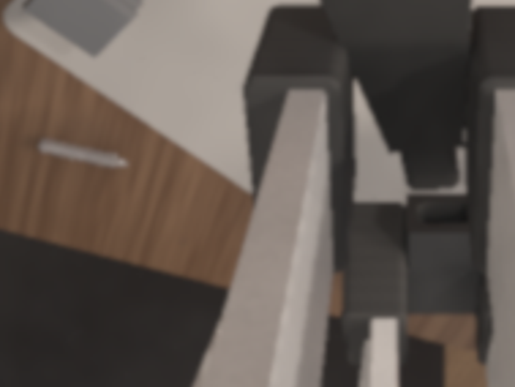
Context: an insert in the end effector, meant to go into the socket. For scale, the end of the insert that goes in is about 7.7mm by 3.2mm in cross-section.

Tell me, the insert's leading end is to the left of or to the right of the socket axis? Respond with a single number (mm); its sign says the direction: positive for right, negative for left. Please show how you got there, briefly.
Tip at [433, 180], socket at [445, 212]
Gap along the axis ≈ 16.9 mm
Pushed straight in, it lands at [431, 252]
Its miss has a component of 12.5 px left
Scale that way ≈ 6.45 px/mm
Offset = 12.5 / 6.45 = 1.9 mm
Answer: -1.9
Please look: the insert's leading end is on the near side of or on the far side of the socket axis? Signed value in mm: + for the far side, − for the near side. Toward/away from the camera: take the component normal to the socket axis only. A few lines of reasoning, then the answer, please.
Tip at [433, 180], socket at [445, 212]
Gap along the axis ≈ 16.9 mm
Pushed straight in, it lands at [431, 252]
Its miss has a component of 40.2 px to the near side
Scale that way ≈ 5.26 px/mm
Offset = 40.2 / 5.26 = 7.6 mm
Answer: -7.6
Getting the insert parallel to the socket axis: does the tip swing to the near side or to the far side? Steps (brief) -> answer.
Tip at [433, 180]
30 mm back along its center line: [408, 43]
If it were straight, that would be at [438, 16]
The difference has a component of 25.1 px to the near side
At about 5.72 px/mm, that's 25.1 / 5.72 = 4.4 mm
Its rear end leans asin(4.4 / 30) = 8° that way, so its tip points to the far side
Answer: near side
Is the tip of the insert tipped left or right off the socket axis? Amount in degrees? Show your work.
Tip at [433, 180]
30 mm back along its center line: [408, 43]
If it were straight, that would be at [438, 16]
The difference has a component of 28.5 px left
At about 8.68 px/mm, that's 28.5 / 8.68 = 3.3 mm
Its rear end leans asin(3.3 / 30) = 6° that way, so its tip points right
Answer: right, 6 deg
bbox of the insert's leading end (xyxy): [406, 170, 460, 191]
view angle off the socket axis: 38 deg
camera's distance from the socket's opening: 14.7 cm
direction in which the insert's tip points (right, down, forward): [0.12, 0.61, 0.79]
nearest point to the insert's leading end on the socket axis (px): [448, 140]
